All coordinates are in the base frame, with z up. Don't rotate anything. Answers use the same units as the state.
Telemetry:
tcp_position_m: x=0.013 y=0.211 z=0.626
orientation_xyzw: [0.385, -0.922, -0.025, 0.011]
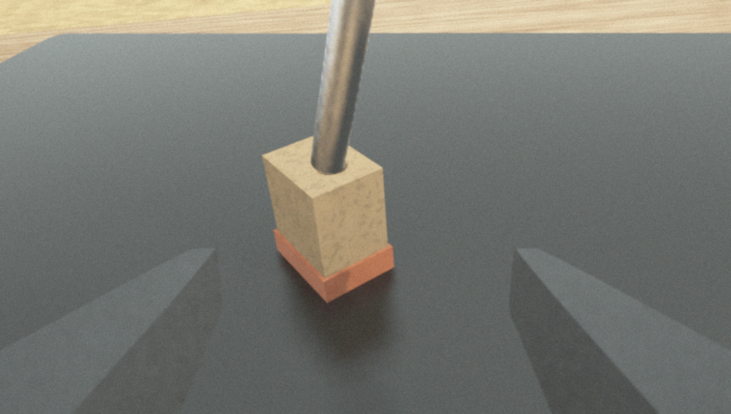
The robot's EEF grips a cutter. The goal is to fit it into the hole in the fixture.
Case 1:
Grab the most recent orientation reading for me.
[0.385, -0.922, -0.025, 0.011]

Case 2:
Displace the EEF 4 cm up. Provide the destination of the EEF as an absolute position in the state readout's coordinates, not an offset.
x=0.013 y=0.211 z=0.666

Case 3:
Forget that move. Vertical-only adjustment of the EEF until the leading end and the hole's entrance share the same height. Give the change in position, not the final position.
x=0.000 y=0.000 z=-0.010
